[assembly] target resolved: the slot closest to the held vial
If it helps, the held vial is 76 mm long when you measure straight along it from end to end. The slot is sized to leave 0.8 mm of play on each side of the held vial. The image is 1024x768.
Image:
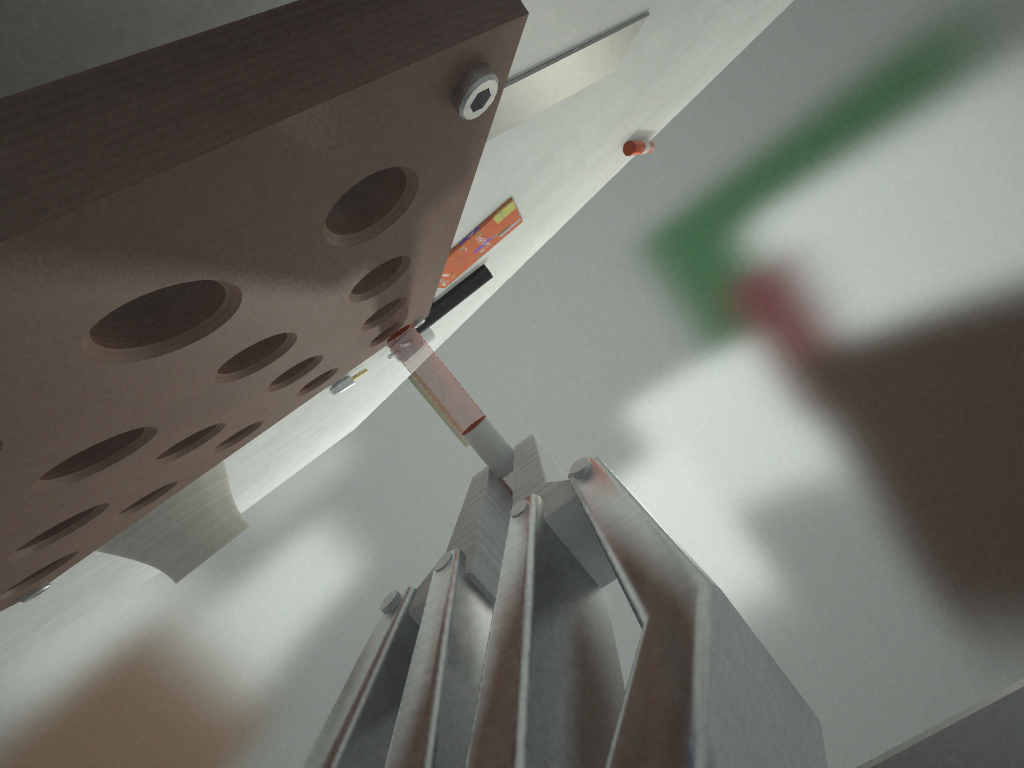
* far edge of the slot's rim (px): [389, 336]
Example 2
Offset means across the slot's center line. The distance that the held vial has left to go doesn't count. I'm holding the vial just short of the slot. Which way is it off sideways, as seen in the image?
Right.
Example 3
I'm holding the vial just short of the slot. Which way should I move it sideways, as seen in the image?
Left.
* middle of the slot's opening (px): [386, 334]
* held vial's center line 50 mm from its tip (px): [496, 452]
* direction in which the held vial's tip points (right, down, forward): [-0.61, -0.78, -0.15]
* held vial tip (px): [398, 333]
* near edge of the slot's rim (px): [384, 331]
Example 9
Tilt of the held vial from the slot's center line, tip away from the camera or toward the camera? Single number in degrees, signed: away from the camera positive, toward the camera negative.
0
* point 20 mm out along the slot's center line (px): [427, 384]
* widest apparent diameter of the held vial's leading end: 29 px
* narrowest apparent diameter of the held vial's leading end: 5 px
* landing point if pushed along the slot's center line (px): [394, 328]
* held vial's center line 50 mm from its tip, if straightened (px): [496, 452]
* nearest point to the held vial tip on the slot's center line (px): [390, 339]
